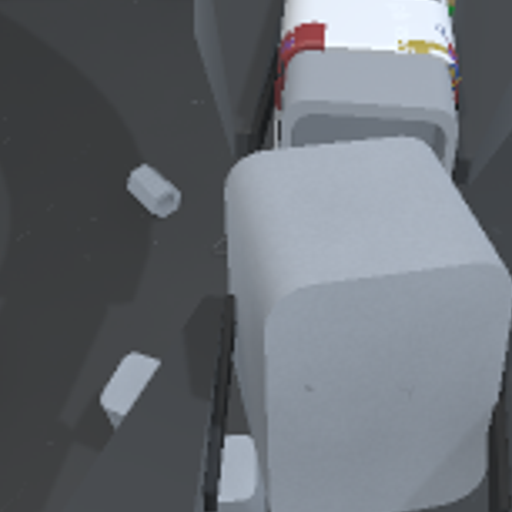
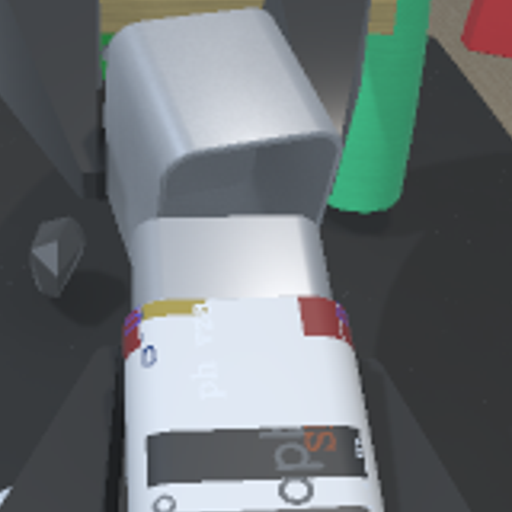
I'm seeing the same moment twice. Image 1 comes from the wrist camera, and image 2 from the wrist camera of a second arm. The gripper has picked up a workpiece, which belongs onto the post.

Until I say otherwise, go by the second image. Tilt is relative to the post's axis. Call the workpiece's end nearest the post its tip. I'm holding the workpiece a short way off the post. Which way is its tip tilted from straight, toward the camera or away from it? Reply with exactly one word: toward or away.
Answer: away
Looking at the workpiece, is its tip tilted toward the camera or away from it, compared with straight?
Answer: away
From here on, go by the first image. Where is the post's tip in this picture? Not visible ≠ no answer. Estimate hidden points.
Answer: x=361, y=207
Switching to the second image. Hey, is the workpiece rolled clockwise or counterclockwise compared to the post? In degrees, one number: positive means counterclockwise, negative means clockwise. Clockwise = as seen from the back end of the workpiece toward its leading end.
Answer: 3
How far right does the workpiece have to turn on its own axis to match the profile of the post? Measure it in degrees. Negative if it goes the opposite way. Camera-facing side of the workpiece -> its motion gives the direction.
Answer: -3
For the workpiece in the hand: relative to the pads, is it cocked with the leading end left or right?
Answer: right
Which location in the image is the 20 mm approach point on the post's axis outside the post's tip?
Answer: x=210, y=213
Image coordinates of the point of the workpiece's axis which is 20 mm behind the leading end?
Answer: x=203, y=147
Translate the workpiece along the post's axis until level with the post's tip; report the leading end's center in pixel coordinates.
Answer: x=249, y=302
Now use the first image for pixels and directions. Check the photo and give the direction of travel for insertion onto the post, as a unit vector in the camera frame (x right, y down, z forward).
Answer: [0.06, -0.62, 0.78]
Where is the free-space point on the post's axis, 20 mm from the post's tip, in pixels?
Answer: x=362, y=289
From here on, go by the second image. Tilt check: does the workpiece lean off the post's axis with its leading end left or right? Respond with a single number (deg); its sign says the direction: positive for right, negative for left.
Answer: 13
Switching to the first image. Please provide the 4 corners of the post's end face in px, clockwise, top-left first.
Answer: x=282, y=98, x=462, y=110, x=429, y=302, x=273, y=292
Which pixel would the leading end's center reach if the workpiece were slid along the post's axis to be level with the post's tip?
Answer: x=332, y=205
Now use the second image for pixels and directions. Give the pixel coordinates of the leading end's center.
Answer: x=240, y=230
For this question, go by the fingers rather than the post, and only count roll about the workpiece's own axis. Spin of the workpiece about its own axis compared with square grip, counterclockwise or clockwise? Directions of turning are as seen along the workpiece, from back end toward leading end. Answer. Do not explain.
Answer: counterclockwise
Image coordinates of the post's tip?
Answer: x=219, y=304
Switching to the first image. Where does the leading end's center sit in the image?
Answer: x=330, y=267
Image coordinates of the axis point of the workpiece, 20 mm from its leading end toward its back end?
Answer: x=364, y=351
